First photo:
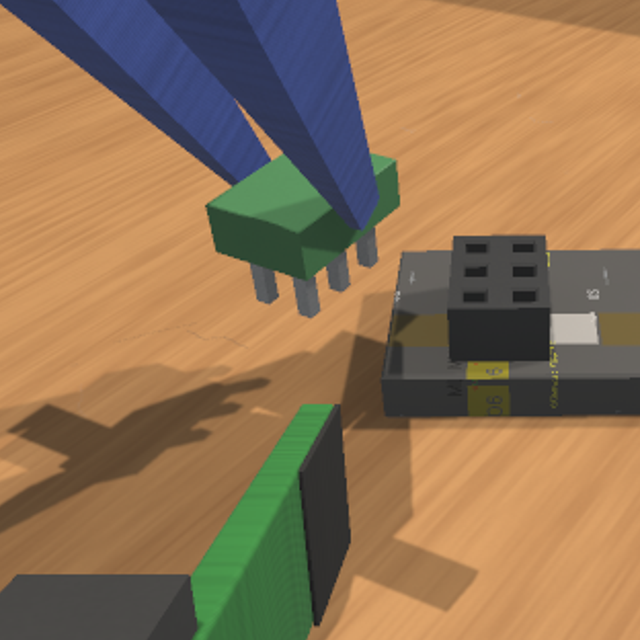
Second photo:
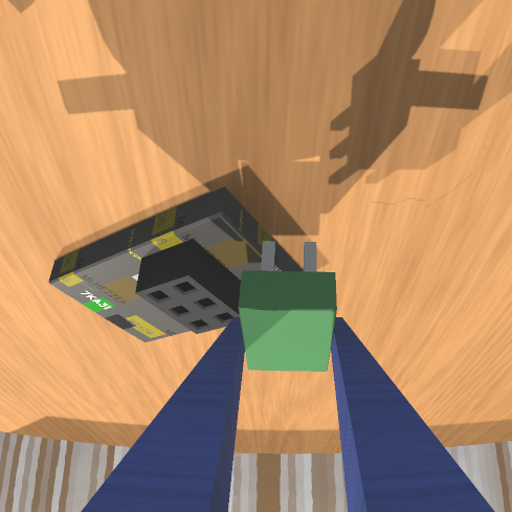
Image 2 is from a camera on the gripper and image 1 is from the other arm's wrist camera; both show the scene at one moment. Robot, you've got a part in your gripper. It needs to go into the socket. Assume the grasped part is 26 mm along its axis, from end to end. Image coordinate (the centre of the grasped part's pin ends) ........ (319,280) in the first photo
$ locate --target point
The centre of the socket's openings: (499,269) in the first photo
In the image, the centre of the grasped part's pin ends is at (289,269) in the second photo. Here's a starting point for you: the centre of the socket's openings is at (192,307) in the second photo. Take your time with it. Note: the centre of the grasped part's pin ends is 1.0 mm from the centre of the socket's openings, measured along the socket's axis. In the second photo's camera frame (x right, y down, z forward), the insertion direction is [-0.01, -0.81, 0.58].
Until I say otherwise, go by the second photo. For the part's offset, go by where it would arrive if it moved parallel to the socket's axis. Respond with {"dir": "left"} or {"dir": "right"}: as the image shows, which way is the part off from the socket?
{"dir": "right"}
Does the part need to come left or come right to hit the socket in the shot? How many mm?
Left, 31.8 mm
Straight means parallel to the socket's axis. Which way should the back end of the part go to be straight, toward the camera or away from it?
Away from the camera, by 3°.
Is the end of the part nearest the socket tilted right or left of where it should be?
right
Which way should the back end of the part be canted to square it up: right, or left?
It should be canted right.
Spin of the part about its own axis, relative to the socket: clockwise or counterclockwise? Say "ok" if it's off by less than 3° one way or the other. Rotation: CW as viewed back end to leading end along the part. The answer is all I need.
clockwise
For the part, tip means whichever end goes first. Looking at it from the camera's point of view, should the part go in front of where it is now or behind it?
behind
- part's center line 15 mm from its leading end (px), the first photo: (310,225)
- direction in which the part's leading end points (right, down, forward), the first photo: [-0.01, 0.74, 0.67]
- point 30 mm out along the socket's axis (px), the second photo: (185,385)
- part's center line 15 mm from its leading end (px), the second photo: (288,310)
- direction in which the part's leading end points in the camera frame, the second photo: [0.02, -0.78, 0.62]
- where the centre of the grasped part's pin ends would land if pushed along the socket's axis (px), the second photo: (289,266)
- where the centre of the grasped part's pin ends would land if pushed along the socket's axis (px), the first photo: (319,284)
